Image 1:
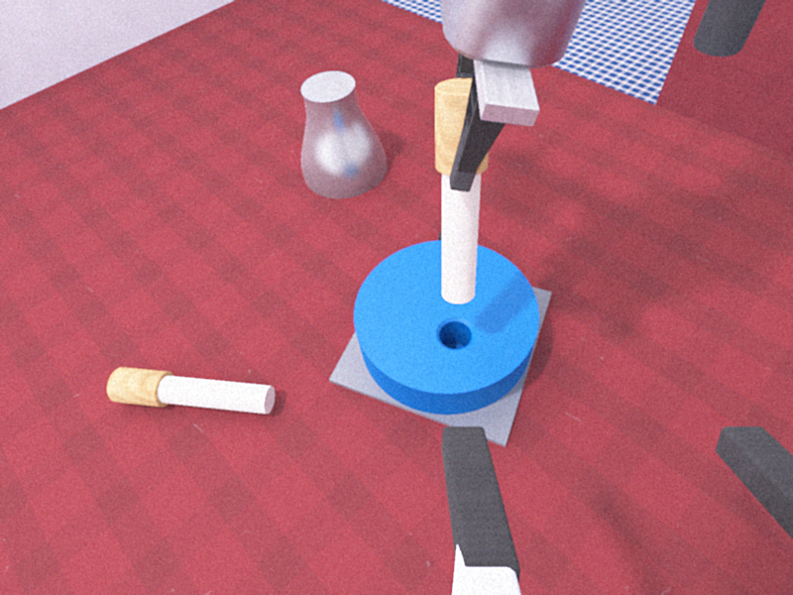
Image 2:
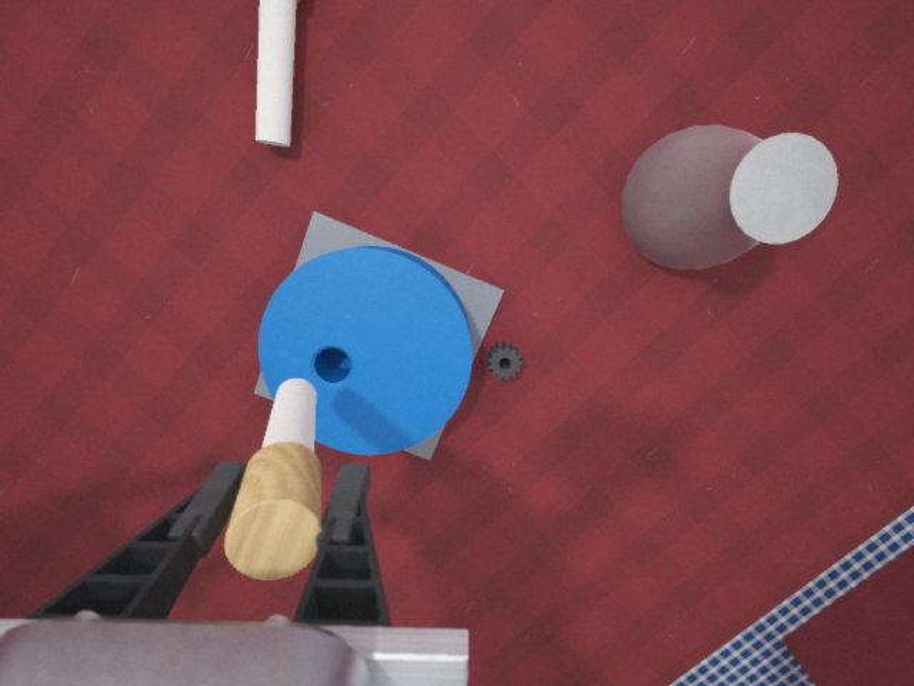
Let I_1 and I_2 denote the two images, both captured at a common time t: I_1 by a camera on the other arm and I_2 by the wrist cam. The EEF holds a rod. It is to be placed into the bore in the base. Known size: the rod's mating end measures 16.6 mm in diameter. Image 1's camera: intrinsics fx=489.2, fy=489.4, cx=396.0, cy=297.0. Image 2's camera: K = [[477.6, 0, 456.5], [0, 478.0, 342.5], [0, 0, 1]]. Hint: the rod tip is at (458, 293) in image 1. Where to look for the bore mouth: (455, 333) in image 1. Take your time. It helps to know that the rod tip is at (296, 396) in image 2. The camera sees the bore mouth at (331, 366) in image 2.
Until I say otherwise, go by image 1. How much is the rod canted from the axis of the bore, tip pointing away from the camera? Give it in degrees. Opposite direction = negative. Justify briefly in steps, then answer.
If it were straight, the rod would be seen about 36° from end-on
It's seen about 52° from end-on
Its rear end leans 52 - 36 = 16° further from the camera, so its tip points nearer to the camera
So: -16
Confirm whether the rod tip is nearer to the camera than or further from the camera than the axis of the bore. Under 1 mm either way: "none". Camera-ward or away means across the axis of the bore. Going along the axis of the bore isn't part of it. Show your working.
Image 1: tip at (458, 293), bore at (455, 333)
Image 2: tip at (296, 396), bore at (331, 366)
Let g be the gap along the axis, d the offset away from image 1's camera, and s the offset to the right in image 1
s ≈ 0.8 mm
In image 1 it looks 20.6 mm out along the axis: 0.52 g + 0.85 d = 20.6
In image 2 it looks 19.6 mm out along the axis: 0.38 g - 0.58 d + 0.72 s = 19.6
Solving: g = 45.0 mm, d = -3.3 mm
So: nearer
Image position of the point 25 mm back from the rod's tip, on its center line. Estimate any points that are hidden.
(459, 252)
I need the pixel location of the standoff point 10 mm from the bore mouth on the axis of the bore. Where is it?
(455, 324)
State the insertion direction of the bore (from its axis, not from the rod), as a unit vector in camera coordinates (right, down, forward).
[0.08, 0.58, 0.81]
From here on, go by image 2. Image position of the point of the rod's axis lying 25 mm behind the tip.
(293, 418)
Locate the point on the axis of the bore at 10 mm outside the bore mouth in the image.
(326, 372)
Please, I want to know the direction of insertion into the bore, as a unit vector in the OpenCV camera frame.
[0.01, -0.23, 0.97]
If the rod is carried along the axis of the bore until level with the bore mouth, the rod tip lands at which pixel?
(325, 367)
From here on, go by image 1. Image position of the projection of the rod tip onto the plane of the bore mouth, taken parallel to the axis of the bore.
(456, 338)
